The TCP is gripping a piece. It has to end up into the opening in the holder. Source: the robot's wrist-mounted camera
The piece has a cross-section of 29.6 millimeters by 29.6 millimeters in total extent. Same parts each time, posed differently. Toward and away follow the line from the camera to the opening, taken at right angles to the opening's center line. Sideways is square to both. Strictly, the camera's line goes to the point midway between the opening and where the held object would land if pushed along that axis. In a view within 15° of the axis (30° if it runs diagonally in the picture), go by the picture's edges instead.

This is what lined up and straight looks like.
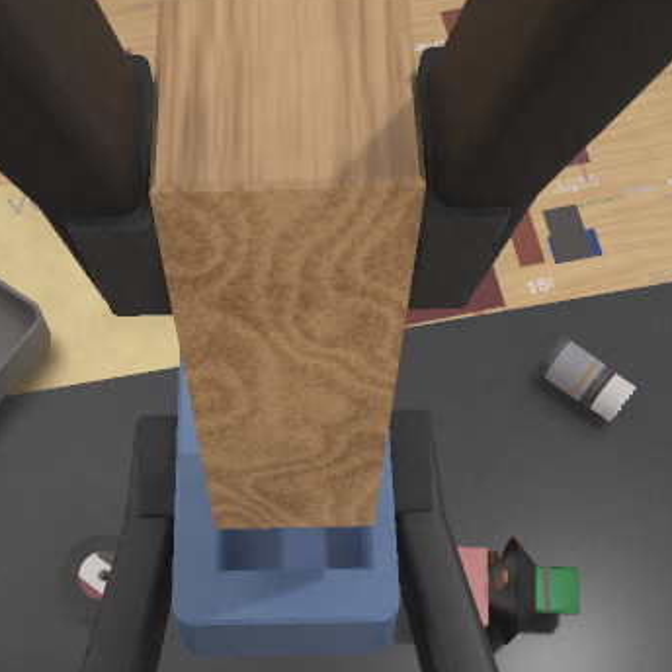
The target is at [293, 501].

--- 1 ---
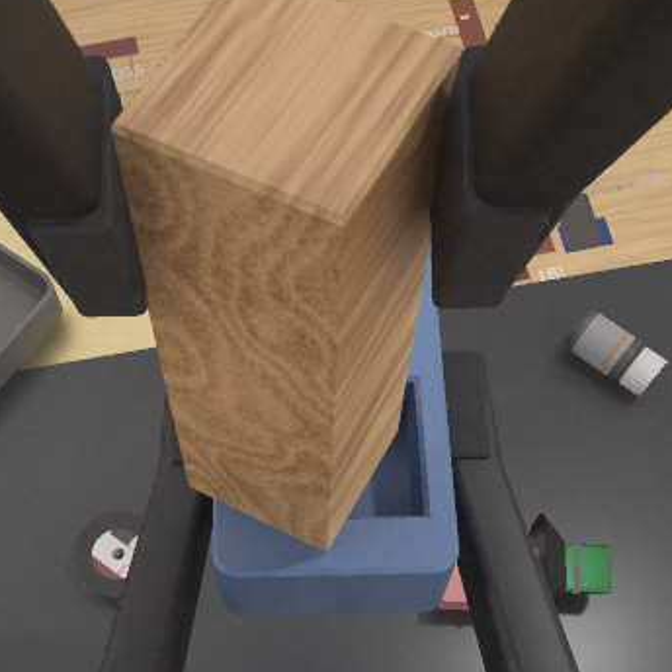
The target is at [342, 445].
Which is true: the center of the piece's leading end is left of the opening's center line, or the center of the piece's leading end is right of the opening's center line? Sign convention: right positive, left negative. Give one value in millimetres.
-9.2

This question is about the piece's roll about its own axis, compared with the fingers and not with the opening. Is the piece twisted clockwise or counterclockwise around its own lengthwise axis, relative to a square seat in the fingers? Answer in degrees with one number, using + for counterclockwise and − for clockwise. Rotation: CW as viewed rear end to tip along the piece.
-29.5

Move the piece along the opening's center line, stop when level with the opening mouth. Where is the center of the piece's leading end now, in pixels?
[294, 461]

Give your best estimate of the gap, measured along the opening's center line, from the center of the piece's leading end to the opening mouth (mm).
0.1 mm

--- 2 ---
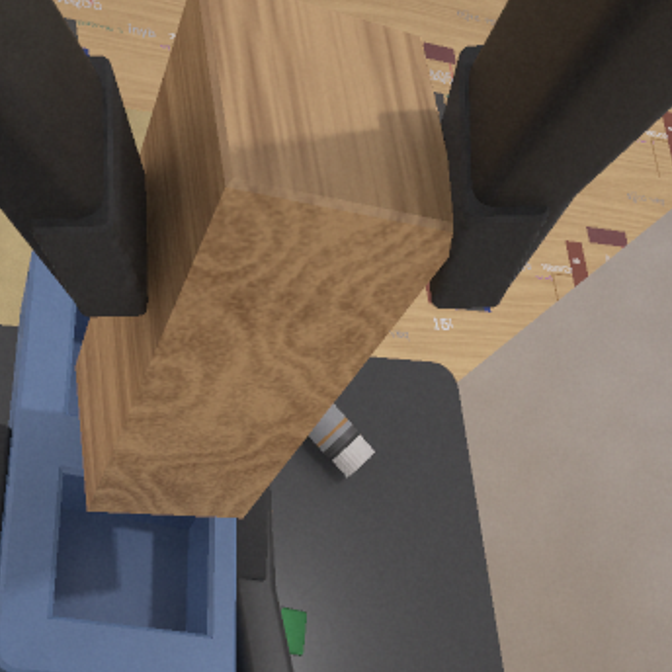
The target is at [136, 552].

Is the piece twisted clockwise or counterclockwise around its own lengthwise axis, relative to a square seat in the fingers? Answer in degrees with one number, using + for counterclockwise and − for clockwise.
7.3

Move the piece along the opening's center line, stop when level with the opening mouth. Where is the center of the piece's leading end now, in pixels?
[141, 479]

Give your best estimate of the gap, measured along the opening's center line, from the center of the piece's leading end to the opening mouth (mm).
14.1 mm

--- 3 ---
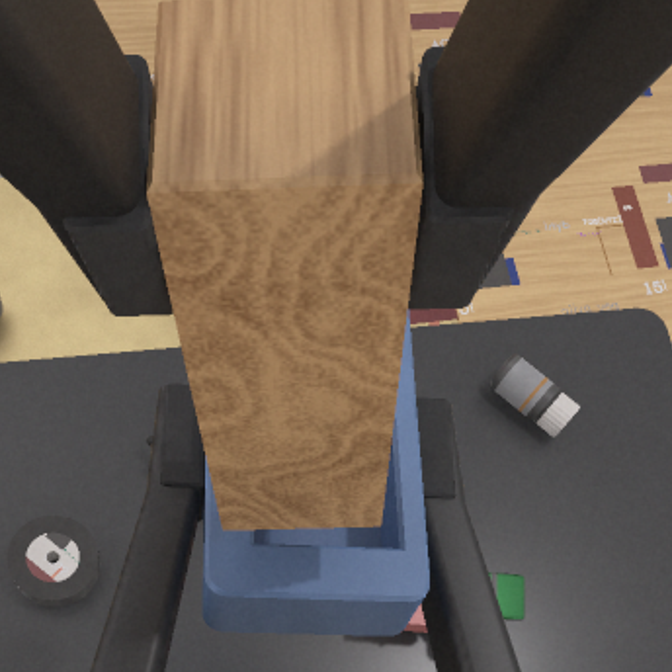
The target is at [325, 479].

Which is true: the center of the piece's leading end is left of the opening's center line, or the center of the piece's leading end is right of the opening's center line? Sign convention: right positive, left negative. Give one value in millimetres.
-5.8

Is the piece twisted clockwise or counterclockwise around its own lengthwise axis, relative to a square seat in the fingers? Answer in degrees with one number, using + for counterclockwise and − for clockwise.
-0.5

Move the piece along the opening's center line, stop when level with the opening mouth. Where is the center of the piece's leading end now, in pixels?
[292, 498]

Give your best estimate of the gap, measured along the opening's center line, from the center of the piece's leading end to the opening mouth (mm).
14.0 mm

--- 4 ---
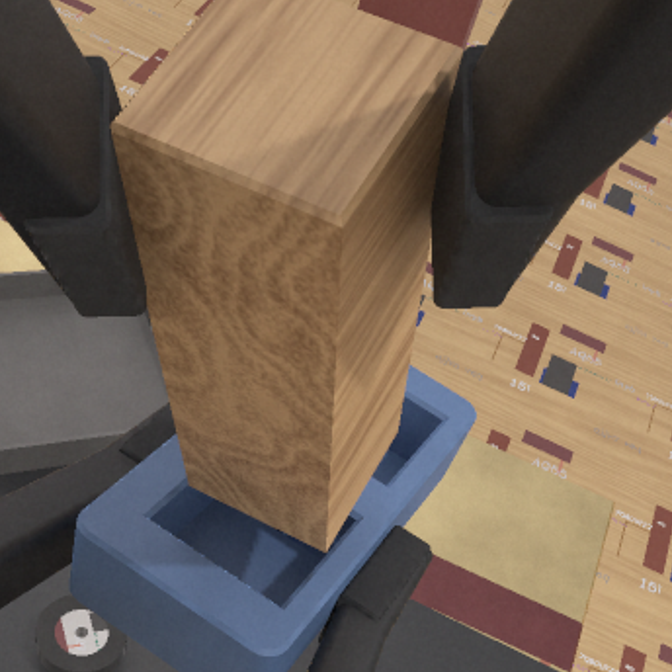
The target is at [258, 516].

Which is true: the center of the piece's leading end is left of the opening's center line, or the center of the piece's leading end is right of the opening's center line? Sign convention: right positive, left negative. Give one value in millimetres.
2.9

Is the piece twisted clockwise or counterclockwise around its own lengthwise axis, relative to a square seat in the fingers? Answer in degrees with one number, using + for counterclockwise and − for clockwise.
-29.9

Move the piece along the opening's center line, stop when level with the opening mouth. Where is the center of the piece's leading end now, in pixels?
[281, 494]

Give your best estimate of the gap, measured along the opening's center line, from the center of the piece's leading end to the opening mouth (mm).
9.4 mm

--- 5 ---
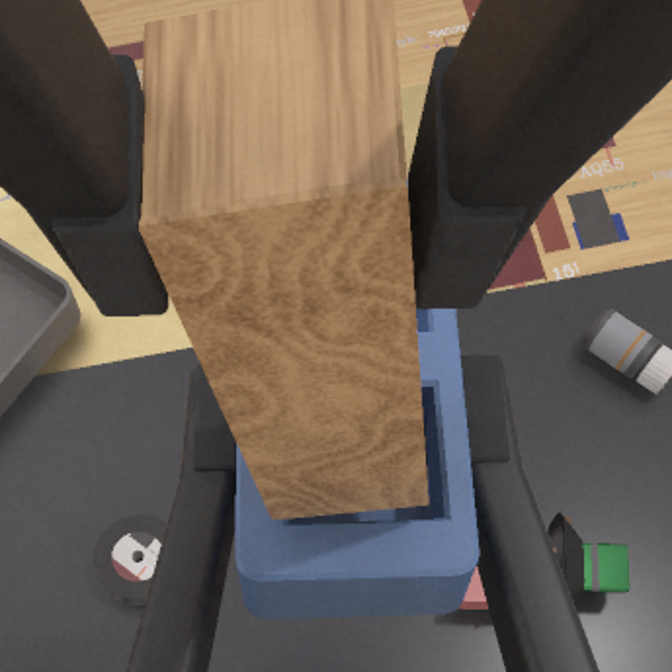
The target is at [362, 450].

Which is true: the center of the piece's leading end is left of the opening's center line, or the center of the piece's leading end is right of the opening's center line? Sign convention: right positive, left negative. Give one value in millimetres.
-3.2

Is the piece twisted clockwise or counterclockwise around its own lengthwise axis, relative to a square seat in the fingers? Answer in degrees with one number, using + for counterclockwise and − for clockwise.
0.3

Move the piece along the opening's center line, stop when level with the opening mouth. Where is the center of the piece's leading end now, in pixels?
[346, 454]

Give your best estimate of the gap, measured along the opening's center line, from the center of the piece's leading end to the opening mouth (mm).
3.3 mm

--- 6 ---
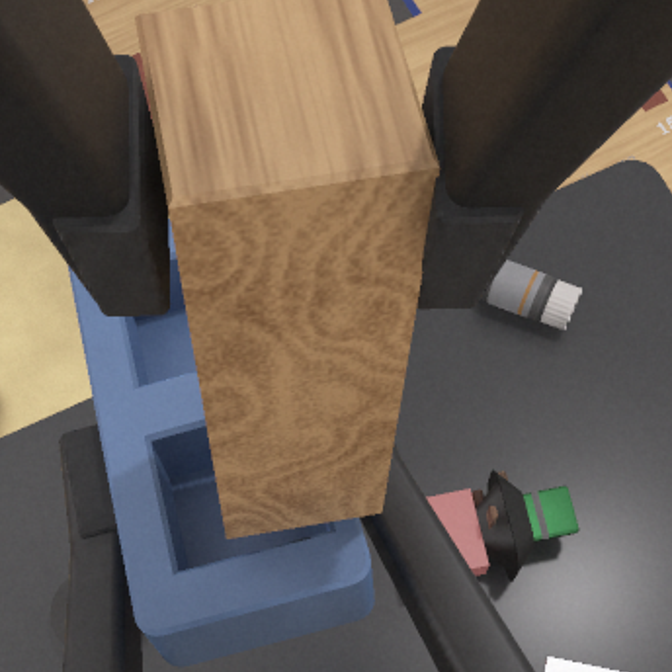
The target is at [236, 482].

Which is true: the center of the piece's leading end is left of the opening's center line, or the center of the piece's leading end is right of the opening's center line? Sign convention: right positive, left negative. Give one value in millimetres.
11.2

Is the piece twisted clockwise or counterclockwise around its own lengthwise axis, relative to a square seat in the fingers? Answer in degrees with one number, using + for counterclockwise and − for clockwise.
9.4

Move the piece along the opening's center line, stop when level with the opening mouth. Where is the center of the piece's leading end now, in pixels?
[292, 467]

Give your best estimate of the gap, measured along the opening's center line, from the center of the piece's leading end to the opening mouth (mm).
2.6 mm

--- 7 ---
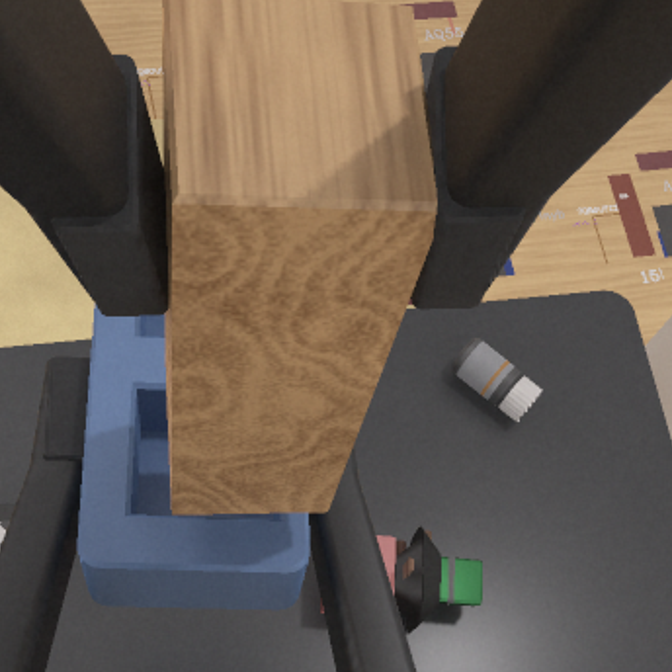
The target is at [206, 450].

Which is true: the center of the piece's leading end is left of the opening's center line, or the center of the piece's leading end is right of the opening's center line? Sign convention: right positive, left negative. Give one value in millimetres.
7.6

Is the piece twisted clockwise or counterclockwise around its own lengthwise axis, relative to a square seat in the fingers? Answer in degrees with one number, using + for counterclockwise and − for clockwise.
3.4

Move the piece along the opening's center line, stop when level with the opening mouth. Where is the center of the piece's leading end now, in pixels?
[242, 476]

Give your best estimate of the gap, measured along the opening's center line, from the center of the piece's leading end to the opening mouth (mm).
11.6 mm
